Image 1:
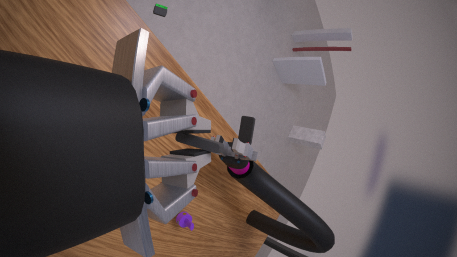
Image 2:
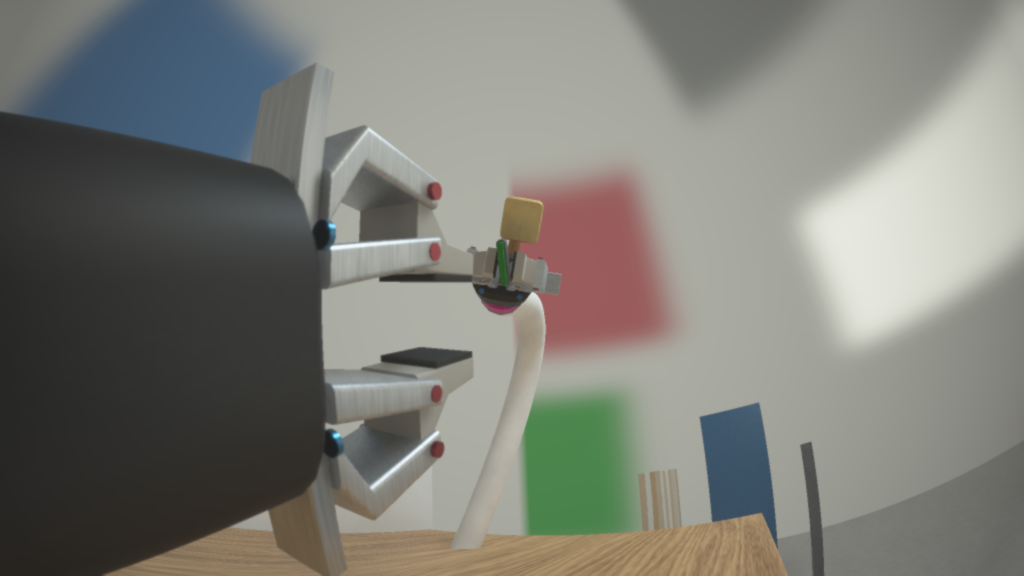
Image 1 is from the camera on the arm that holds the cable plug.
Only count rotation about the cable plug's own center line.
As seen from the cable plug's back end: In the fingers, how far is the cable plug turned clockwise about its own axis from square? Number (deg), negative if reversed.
15
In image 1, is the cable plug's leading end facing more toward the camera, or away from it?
away
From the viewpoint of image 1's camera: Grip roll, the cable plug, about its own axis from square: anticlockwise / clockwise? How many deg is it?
clockwise, 15°
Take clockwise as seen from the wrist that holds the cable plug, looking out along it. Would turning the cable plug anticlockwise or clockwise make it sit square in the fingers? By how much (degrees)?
anticlockwise, 15°
